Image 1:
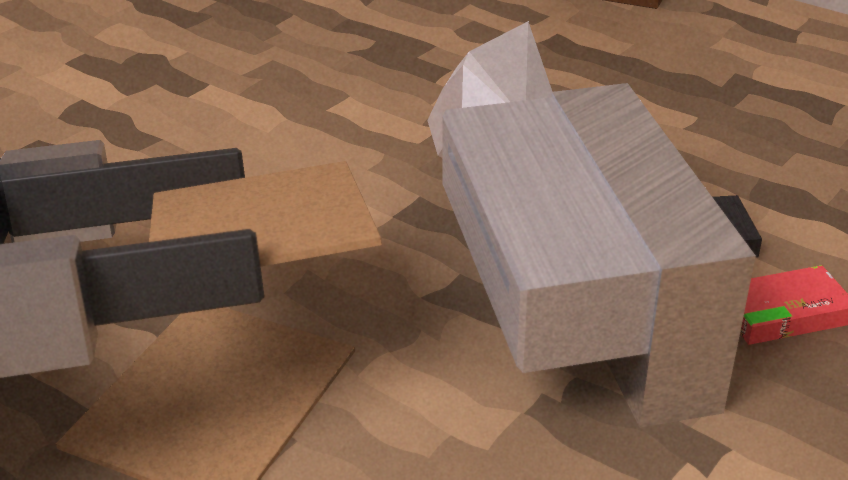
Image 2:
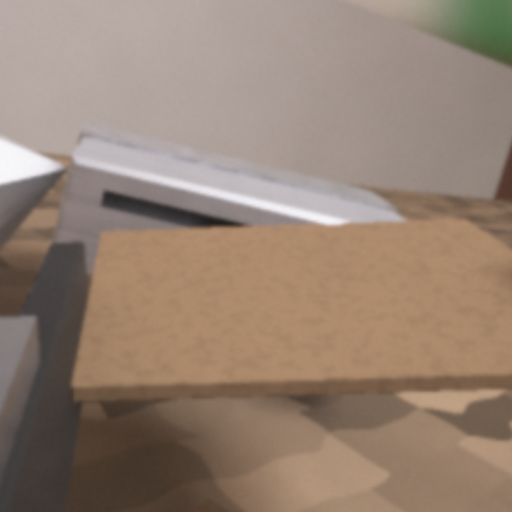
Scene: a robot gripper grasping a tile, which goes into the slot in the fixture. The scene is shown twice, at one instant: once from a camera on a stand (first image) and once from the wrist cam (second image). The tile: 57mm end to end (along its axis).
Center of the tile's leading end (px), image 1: (362, 198)
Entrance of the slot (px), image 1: (475, 211)
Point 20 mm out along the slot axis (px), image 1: (406, 221)
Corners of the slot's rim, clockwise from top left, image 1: (448, 141), (509, 282), (508, 294), (448, 153)
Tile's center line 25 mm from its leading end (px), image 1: (270, 214)
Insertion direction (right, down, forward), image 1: [0.98, -0.13, 0.16]
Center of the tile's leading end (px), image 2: (282, 230)
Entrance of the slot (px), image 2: (247, 232)
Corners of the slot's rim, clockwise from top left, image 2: (103, 189), (393, 259), (388, 275), (99, 206)
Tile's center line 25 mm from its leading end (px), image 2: (312, 278)
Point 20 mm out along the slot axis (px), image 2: (261, 257)
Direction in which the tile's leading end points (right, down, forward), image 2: [0.01, -0.20, 0.98]
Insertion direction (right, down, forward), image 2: [0.01, -0.15, 0.99]
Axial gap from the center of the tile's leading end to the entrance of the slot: 32 mm
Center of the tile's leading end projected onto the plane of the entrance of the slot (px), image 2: (255, 195)
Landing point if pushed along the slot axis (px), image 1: (475, 183)
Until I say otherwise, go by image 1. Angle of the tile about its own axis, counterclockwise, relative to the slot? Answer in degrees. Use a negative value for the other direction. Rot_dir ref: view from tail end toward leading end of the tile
15.9
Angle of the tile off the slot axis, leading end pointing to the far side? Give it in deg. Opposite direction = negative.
-1.3
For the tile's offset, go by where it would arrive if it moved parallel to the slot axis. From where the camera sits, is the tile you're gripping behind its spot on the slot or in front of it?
In front
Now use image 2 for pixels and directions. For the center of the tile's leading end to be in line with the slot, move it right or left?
Left
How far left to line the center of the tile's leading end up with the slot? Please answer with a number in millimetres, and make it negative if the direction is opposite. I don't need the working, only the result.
2
